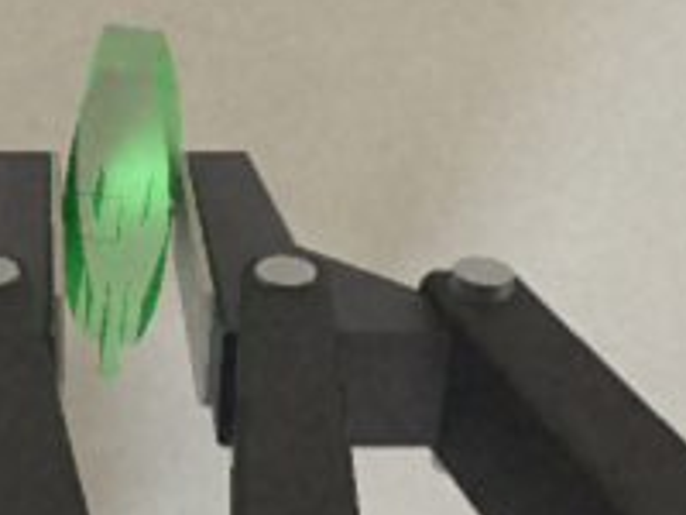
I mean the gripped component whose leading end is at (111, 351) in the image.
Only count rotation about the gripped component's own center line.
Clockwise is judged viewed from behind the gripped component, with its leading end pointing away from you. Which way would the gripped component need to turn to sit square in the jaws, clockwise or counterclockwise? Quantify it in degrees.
10° counterclockwise
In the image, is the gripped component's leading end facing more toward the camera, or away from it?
Away
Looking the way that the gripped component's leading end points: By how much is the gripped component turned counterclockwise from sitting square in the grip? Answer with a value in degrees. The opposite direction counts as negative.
-10
